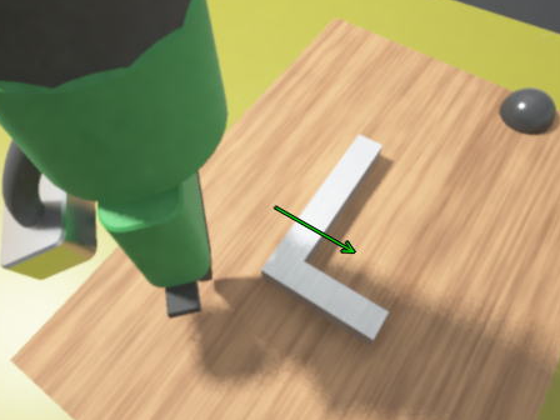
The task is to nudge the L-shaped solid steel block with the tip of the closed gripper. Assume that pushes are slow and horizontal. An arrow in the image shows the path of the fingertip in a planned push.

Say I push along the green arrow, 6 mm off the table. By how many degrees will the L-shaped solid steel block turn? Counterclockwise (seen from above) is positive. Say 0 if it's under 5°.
0
